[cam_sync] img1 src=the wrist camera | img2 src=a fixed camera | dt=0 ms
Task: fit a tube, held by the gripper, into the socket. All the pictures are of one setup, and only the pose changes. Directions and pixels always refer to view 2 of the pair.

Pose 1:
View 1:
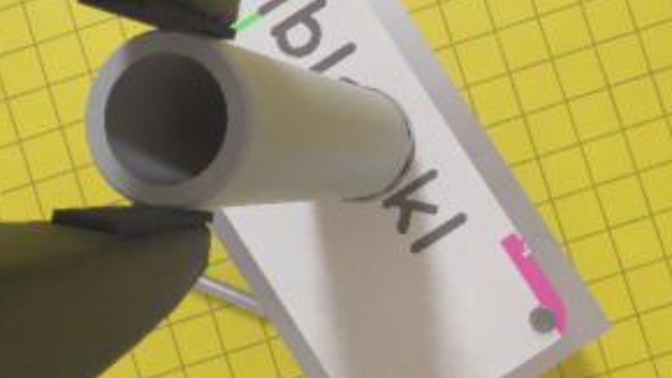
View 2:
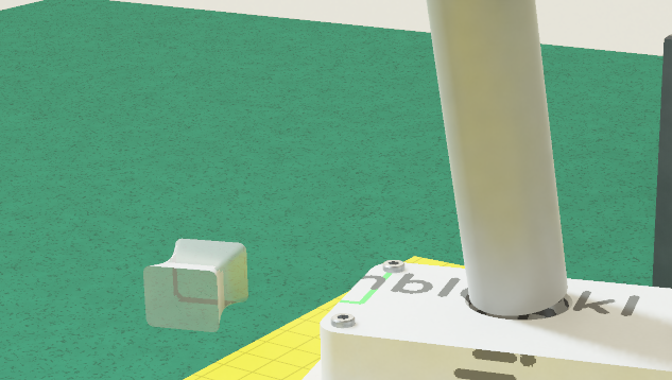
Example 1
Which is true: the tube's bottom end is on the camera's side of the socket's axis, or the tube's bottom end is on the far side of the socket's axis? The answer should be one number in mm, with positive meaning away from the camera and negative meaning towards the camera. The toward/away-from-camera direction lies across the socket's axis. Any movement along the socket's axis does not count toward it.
0.0

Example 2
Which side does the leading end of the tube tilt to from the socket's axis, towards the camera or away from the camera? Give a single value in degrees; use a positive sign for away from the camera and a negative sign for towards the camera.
9

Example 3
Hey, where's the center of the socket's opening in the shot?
[518, 300]

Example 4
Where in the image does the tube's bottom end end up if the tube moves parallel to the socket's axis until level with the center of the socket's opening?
[518, 300]

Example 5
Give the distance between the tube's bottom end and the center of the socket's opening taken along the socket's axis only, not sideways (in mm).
2.4 mm

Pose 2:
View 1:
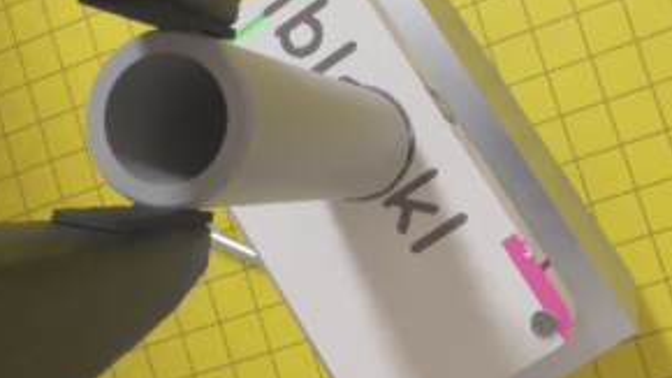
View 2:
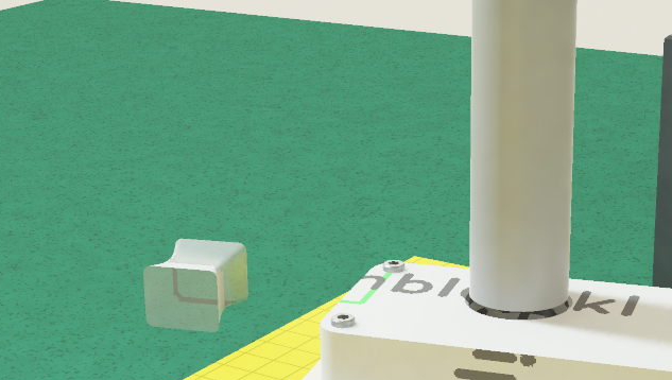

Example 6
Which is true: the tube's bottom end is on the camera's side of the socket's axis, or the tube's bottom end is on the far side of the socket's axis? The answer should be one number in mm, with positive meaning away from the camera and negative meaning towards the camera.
0.0

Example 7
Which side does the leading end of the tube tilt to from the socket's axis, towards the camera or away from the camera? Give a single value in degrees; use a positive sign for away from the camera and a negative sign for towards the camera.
0

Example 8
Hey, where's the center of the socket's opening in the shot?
[518, 300]

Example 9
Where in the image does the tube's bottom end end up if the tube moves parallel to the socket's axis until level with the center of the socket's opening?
[518, 300]

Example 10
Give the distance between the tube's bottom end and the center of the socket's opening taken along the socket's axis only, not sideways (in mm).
1.6 mm

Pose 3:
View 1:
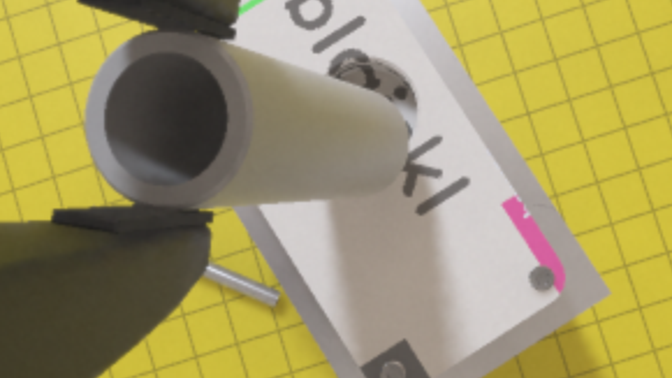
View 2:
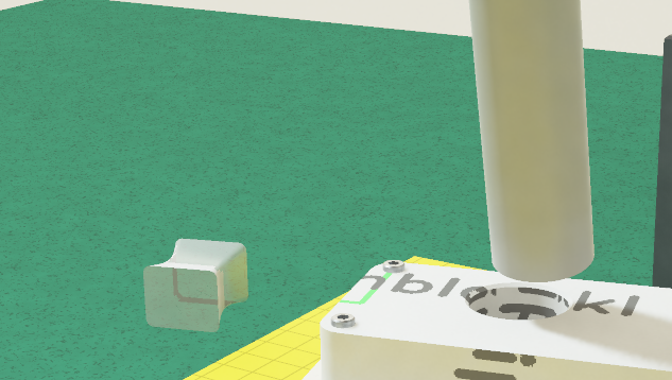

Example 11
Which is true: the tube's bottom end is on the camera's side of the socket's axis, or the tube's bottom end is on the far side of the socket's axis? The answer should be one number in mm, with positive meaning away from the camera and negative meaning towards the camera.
-6.7

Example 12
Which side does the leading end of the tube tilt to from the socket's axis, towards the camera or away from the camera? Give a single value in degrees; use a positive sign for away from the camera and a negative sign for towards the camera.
11

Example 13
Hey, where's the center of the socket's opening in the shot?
[518, 300]

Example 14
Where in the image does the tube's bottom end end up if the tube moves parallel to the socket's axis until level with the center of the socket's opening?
[541, 311]

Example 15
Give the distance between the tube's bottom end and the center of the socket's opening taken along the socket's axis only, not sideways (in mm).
13.3 mm

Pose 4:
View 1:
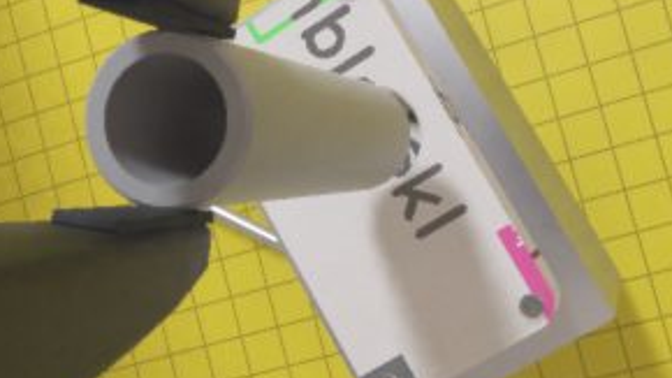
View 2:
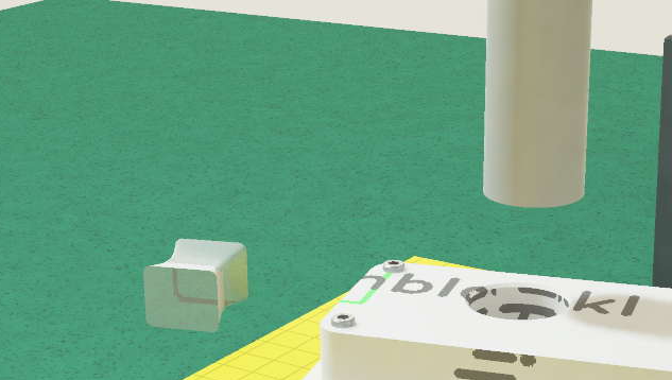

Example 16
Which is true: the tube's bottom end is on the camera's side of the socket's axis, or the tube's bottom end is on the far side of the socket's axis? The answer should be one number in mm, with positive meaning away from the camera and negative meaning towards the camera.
2.1

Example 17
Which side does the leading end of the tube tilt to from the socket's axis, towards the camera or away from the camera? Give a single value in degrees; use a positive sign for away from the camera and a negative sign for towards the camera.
1

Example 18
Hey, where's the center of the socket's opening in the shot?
[518, 300]

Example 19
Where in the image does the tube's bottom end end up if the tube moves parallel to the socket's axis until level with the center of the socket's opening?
[531, 297]

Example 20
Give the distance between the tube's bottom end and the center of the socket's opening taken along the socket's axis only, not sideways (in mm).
25.7 mm

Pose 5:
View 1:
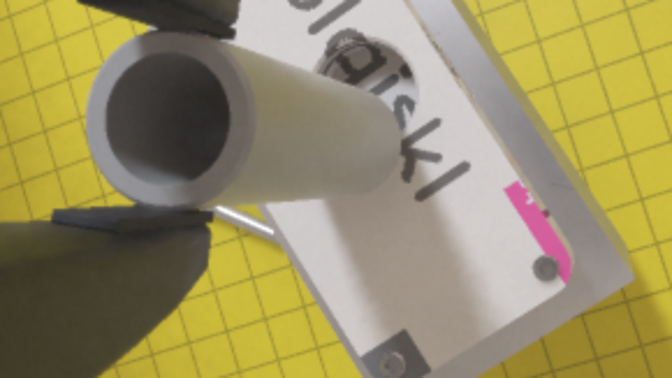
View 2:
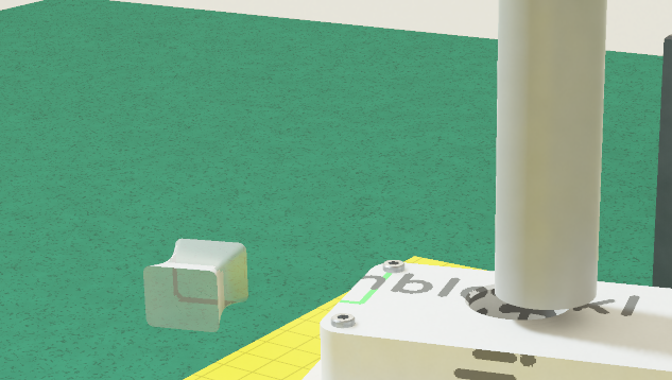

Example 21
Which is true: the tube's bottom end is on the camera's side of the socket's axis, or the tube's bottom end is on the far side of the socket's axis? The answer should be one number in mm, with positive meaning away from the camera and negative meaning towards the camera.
-8.6

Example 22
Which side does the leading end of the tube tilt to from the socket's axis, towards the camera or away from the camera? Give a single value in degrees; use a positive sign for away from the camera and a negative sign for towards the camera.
0

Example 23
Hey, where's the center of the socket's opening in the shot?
[518, 300]

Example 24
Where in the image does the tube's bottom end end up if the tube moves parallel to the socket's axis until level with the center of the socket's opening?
[544, 314]

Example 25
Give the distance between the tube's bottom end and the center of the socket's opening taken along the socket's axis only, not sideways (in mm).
5.5 mm
